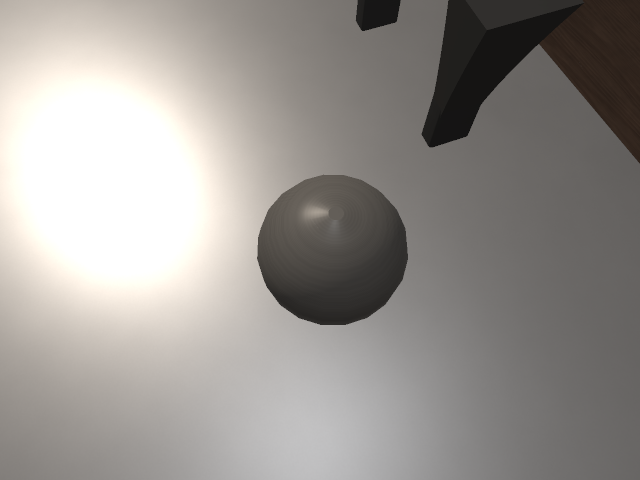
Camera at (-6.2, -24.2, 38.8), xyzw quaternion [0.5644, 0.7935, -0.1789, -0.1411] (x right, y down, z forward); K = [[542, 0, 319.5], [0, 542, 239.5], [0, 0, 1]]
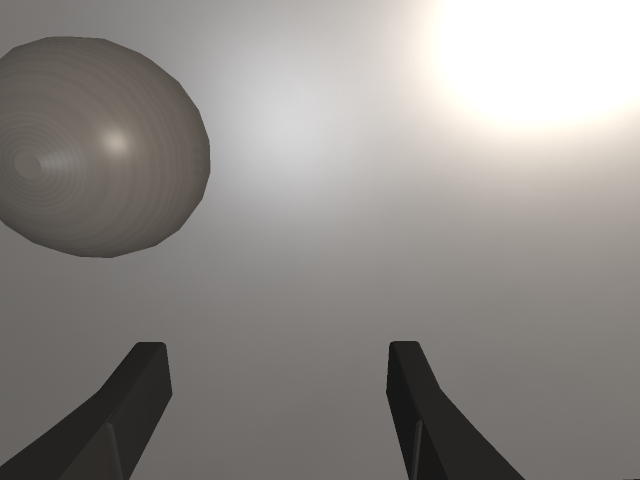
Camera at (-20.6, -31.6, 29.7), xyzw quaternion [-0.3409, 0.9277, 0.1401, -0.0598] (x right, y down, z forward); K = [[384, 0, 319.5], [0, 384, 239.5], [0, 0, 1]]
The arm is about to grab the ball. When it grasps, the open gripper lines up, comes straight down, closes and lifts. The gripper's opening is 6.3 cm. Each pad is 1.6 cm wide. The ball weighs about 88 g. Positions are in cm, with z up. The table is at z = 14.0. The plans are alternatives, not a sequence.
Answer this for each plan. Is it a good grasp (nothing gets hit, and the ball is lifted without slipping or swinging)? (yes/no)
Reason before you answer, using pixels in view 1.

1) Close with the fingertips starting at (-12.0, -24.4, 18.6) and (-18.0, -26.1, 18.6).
Open fingertips: (351, 345) and (354, 202)
Their height above the table: 4.6 cm
Way in: a finger hits the ball at (341, 182).
Answer: no

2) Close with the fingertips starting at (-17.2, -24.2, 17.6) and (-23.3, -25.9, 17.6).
Open fingertips: (390, 242) and (390, 126)
Their height above the table: 3.6 cm
Way in: a finger hits the ball at (377, 225).
Answer: no
